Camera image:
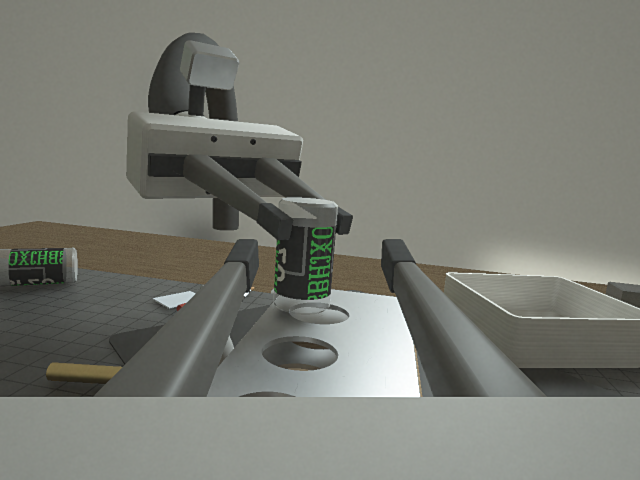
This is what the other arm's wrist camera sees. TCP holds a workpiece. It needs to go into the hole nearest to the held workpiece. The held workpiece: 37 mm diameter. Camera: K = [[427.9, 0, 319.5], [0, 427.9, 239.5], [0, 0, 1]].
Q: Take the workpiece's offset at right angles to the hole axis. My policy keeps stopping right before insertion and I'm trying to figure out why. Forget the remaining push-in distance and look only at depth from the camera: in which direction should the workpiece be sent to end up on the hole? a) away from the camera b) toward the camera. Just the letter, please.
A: b
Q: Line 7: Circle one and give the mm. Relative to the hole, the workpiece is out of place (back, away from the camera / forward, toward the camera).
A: Back, away from the camera, 3.6 mm
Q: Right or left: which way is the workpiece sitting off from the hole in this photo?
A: left
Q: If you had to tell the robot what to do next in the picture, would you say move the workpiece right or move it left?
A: I'd say move it right.
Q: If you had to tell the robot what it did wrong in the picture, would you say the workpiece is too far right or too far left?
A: I'd say it's too far left.
